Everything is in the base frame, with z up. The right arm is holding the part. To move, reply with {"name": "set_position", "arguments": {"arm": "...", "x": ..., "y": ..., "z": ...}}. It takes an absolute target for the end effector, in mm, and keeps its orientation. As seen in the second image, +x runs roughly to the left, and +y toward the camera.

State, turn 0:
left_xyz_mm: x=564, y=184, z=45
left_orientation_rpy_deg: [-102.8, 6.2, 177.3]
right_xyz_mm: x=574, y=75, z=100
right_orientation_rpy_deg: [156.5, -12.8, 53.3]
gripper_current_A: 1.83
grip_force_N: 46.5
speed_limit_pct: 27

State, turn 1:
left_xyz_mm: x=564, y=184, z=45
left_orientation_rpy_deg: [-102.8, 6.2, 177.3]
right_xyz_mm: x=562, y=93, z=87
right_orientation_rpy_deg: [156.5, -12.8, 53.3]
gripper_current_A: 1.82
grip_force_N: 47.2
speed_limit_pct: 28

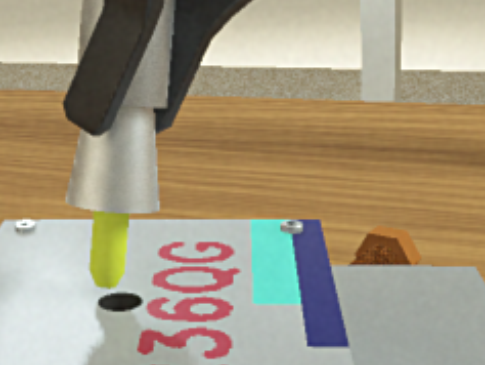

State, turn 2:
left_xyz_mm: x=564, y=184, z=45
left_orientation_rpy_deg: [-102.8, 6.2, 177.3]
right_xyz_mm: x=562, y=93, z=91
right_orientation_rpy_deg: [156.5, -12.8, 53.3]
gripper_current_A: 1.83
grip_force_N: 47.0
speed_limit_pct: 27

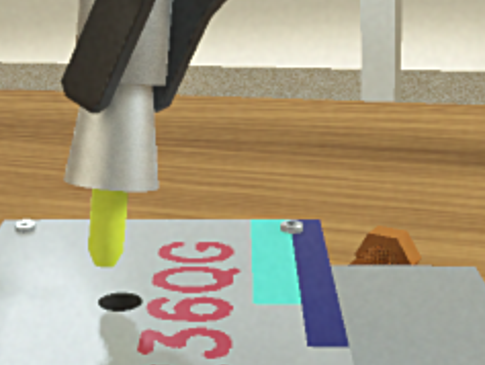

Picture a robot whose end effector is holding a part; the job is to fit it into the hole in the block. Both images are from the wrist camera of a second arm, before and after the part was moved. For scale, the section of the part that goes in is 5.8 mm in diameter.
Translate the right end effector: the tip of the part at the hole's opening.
{"name": "set_position", "arguments": {"arm": "right", "x": 560, "y": 96, "z": 86}}

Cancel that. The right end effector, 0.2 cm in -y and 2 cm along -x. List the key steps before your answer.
Now at x=562, y=93, z=91
Move by x=-20, y=-2, z=0
x: 562 - 20 = 542
y: 93 - 2 = 91
z: 91 + 0 = 91
Answer: {"name": "set_position", "arguments": {"arm": "right", "x": 542, "y": 91, "z": 91}}
